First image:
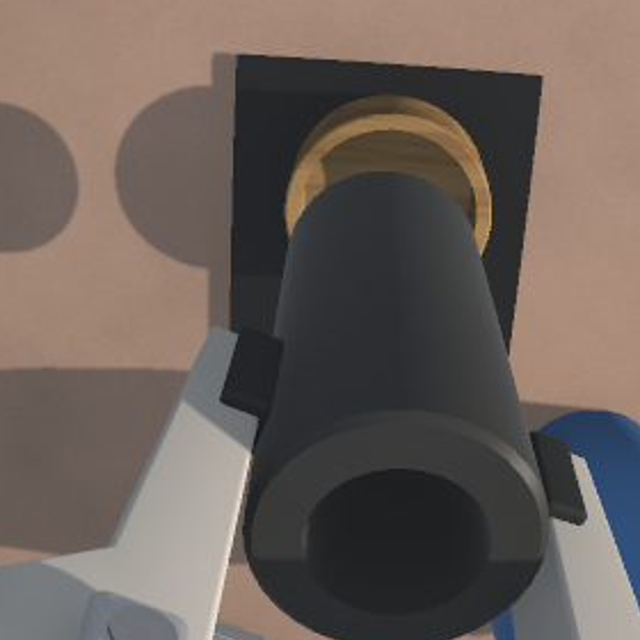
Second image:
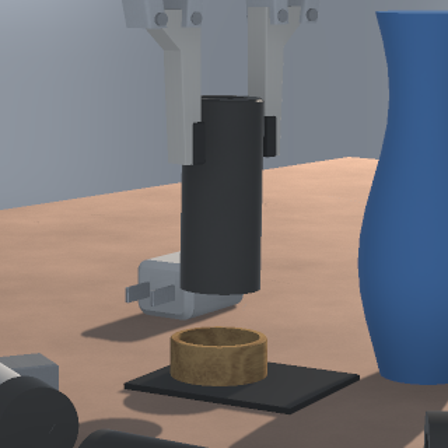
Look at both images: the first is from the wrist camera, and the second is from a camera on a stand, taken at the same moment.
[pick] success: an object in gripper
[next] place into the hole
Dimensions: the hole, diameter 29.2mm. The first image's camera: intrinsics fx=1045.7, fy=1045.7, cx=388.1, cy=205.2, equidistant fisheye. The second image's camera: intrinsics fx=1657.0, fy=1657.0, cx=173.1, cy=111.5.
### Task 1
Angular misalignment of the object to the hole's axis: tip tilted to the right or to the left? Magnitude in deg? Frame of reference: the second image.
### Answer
1.1° left
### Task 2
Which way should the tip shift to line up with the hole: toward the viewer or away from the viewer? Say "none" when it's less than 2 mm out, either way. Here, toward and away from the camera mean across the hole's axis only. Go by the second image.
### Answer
none
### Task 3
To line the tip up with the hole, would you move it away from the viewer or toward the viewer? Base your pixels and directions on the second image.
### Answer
away
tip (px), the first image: (382, 261)
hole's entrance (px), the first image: (388, 215)
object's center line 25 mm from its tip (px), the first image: (386, 338)
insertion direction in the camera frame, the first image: [0.00, -0.33, 0.94]
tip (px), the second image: (219, 287)
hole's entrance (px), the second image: (218, 336)
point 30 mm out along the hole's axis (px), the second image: (218, 252)
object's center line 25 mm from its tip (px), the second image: (221, 217)
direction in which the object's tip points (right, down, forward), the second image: [-0.02, 1.00, 0.07]
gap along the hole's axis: 17.8 mm
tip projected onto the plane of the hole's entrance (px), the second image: (220, 337)
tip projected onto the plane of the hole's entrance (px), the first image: (383, 220)
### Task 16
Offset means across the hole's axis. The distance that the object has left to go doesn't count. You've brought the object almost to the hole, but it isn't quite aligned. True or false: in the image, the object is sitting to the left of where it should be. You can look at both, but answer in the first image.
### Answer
True
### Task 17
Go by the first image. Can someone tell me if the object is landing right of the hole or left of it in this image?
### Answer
It's landing left of it.
